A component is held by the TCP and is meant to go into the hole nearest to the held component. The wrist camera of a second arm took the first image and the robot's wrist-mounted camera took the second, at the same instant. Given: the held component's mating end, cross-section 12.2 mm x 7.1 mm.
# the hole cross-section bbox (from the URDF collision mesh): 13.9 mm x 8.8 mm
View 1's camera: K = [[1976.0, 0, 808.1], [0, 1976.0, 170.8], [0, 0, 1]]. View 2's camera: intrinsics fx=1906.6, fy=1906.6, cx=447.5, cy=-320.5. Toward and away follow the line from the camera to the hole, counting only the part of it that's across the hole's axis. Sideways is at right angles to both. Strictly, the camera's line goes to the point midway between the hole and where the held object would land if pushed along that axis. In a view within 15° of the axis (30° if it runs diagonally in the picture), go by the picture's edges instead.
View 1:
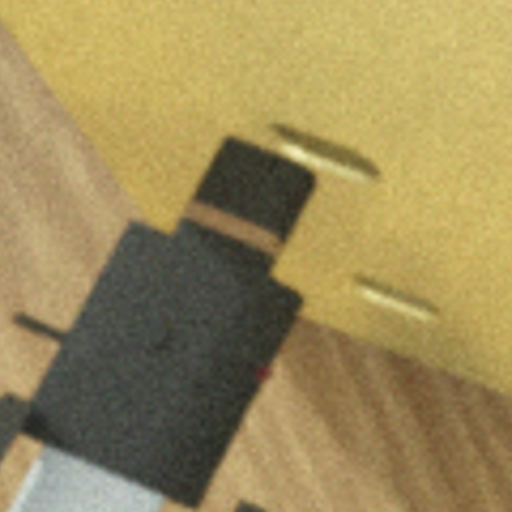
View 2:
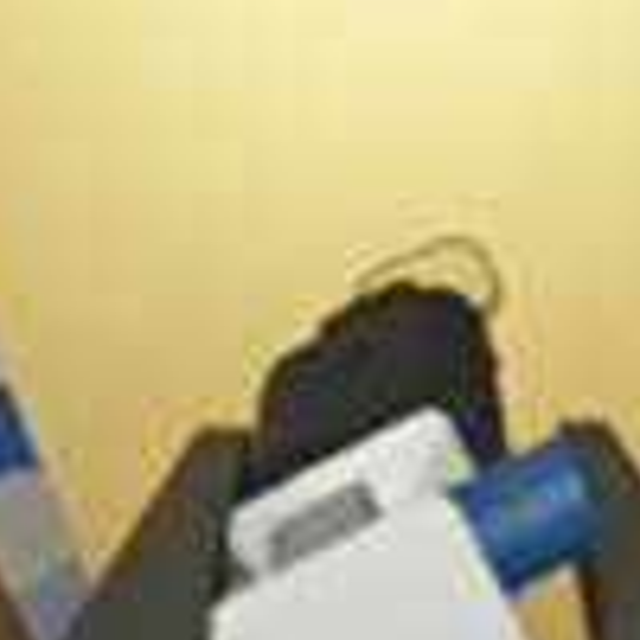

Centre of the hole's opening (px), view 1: (325, 154)
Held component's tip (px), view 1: (273, 157)
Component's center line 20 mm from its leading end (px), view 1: (193, 305)
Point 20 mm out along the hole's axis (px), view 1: (247, 298)
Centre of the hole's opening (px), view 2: (427, 300)
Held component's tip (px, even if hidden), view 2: (376, 325)
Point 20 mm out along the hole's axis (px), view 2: (429, 345)
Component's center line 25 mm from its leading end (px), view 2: (375, 420)
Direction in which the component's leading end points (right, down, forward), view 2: [-0.03, 0.00, 1.00]
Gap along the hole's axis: 0.28 cm
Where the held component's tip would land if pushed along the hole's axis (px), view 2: (377, 319)
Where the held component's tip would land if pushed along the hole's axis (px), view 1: (283, 137)
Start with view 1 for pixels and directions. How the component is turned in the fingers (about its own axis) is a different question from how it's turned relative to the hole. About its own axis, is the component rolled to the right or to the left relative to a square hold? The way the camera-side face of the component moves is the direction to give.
Left
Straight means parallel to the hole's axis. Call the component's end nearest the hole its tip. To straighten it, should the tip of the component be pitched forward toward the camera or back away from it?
The tip should be pitched back away from the camera.
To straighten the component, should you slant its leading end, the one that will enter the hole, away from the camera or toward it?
away
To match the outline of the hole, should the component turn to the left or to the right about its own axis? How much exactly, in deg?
Right, 3°
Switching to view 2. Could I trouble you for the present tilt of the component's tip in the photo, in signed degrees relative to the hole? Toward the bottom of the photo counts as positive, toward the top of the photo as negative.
-6°
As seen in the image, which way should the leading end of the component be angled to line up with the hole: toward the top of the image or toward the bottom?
bottom
